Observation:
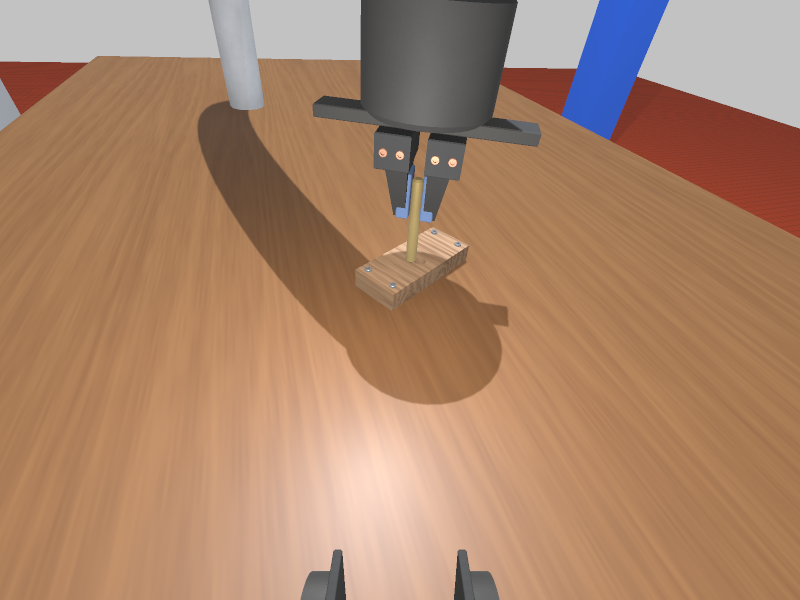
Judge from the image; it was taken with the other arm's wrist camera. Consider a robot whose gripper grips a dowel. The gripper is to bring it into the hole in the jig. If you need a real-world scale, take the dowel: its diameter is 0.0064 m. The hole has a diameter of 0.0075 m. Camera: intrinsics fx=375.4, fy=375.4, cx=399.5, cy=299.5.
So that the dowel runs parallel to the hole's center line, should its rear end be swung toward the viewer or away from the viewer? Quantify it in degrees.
toward, 0.1°

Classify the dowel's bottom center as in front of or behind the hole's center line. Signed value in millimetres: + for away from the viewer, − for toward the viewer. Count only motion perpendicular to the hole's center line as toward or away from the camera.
-4

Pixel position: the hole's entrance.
(419, 261)

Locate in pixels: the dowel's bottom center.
(410, 260)

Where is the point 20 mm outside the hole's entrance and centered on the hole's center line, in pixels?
(423, 233)

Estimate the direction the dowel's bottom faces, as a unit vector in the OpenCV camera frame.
[-0.06, 0.74, 0.67]

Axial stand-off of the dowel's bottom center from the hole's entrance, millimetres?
3 mm

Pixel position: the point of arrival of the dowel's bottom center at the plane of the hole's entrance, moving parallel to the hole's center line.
(410, 263)
